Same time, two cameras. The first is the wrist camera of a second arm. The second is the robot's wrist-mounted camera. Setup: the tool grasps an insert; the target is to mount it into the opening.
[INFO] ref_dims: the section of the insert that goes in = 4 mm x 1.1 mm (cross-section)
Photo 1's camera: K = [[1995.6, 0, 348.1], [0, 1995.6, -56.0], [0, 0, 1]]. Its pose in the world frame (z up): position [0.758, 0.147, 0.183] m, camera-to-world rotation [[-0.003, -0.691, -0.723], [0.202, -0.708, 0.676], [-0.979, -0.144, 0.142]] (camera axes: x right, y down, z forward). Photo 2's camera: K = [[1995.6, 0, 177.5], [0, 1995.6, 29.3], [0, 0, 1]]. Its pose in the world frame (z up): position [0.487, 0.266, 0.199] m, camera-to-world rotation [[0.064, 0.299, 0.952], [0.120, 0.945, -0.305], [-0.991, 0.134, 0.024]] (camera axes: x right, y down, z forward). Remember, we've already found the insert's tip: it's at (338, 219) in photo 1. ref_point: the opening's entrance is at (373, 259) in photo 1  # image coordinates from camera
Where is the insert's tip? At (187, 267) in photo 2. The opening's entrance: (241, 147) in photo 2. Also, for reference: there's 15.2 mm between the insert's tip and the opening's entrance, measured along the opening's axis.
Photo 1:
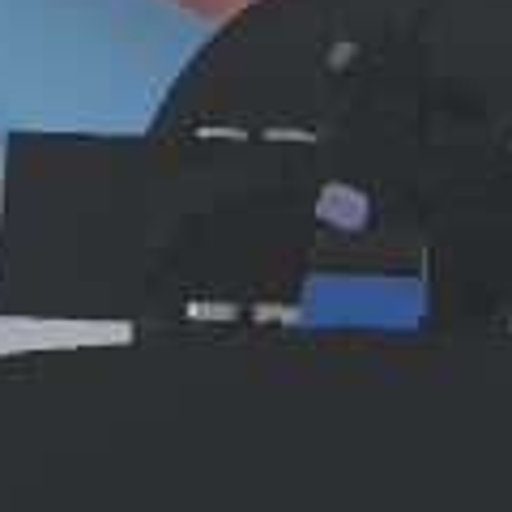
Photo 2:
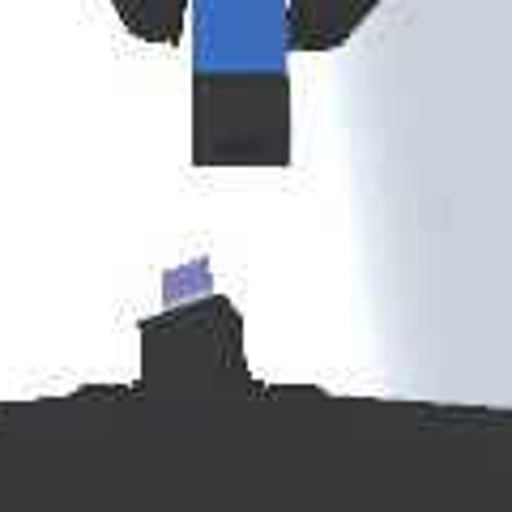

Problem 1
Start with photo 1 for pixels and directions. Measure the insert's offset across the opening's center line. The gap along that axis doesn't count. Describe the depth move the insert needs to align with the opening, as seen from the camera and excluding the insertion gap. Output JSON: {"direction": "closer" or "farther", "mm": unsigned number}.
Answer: {"direction": "closer", "mm": 5.4}
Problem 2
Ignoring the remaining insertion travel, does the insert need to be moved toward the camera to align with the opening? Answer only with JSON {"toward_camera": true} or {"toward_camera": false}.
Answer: {"toward_camera": true}
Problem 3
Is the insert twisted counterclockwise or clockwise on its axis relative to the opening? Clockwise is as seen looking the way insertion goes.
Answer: counterclockwise
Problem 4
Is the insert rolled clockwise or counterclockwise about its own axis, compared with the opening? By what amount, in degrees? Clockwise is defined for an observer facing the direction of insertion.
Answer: counterclockwise, 25°
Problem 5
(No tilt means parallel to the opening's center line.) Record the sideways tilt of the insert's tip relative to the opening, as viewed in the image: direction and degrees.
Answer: Left, 3°
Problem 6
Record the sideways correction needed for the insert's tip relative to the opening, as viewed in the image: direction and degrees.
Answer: Right, 3°
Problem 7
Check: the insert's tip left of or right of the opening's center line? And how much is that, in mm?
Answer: left, 3.2 mm
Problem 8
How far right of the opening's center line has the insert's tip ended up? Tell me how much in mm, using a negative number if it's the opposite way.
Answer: -3.2
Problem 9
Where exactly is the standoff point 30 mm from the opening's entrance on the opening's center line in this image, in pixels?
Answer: (404, 94)
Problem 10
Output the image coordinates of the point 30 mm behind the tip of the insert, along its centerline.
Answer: (390, 80)
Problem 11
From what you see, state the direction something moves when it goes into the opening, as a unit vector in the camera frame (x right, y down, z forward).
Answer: [-0.10, 0.33, -0.94]
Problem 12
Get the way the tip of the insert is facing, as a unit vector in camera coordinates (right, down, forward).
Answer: [-0.16, 0.31, -0.94]
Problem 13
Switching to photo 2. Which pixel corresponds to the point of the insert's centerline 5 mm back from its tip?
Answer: (191, 323)
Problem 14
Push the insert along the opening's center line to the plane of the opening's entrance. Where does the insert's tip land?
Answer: (187, 107)
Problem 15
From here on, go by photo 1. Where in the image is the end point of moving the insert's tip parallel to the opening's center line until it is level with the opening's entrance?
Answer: (316, 314)
